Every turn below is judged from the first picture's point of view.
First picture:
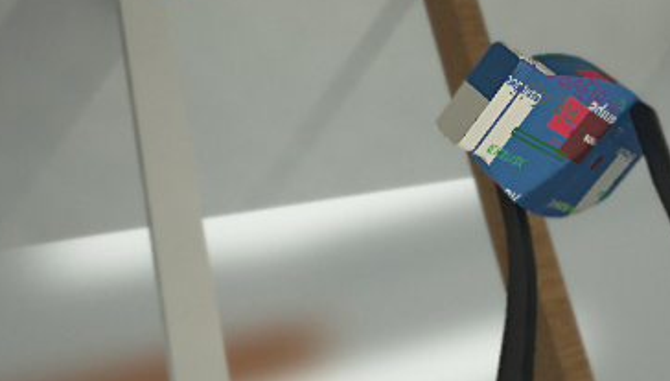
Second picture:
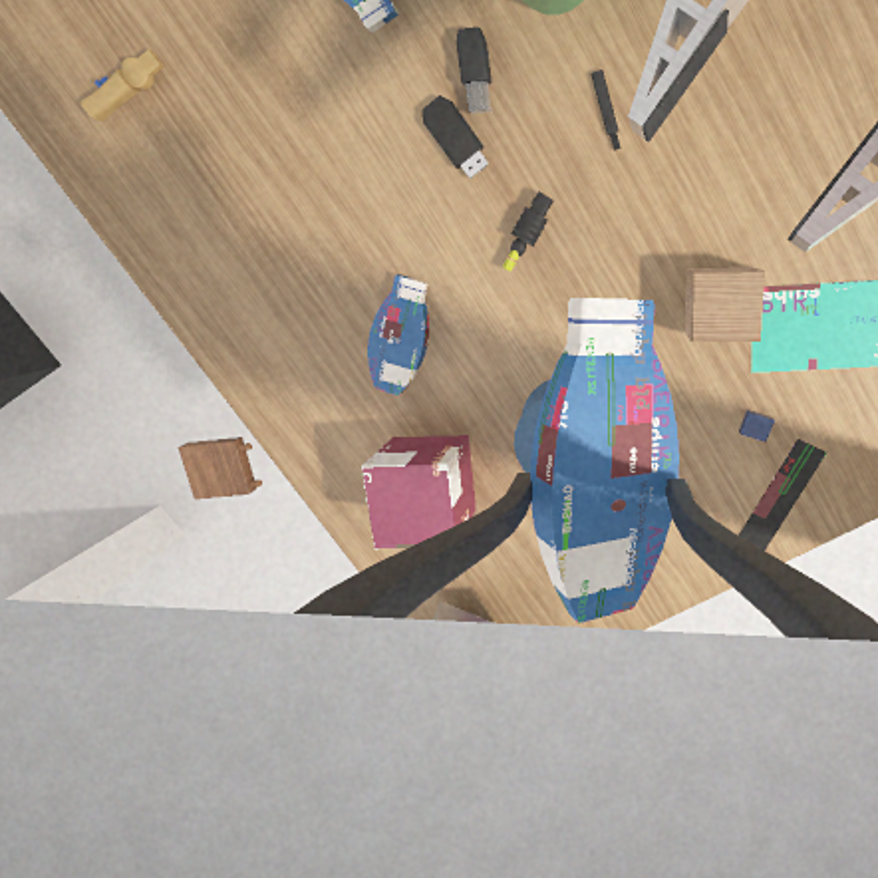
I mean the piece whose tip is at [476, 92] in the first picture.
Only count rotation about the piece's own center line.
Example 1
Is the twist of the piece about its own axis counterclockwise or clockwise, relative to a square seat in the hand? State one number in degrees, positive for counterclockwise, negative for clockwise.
+32

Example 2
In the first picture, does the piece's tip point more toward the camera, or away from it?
toward
